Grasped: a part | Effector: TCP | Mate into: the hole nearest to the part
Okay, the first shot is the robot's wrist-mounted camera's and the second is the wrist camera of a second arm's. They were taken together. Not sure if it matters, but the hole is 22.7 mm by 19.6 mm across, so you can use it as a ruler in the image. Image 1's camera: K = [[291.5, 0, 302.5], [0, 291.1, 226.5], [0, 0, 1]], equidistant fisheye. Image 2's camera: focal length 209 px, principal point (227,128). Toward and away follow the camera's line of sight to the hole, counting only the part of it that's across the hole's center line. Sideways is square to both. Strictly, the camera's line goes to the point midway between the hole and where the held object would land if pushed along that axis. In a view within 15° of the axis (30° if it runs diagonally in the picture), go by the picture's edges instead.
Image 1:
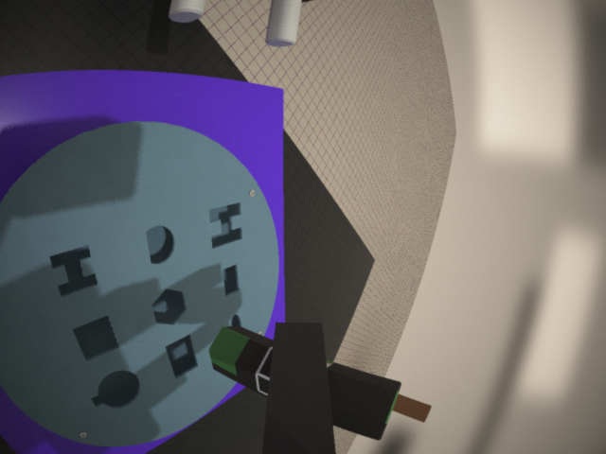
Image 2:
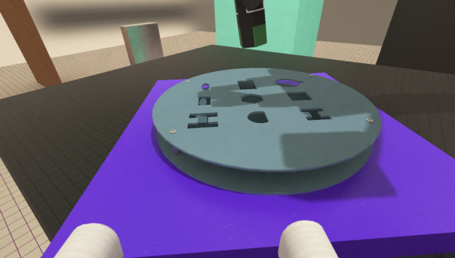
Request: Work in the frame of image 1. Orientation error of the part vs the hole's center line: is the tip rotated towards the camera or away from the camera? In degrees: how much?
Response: Towards, 6°
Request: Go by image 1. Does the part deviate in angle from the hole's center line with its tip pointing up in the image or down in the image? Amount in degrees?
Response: Down, 7°
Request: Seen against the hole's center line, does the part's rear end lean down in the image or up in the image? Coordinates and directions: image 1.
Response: Up
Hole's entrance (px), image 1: (170,307)
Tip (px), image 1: (225,346)
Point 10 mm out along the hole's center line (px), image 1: (179,315)
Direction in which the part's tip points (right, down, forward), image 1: [-0.88, -0.16, 0.45]
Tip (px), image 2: (253,44)
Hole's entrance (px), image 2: (252,98)
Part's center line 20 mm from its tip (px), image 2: (250,16)
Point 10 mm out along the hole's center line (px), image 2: (252,87)
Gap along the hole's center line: 45.8 mm
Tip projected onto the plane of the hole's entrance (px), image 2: (251,98)
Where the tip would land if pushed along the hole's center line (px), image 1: (171,306)
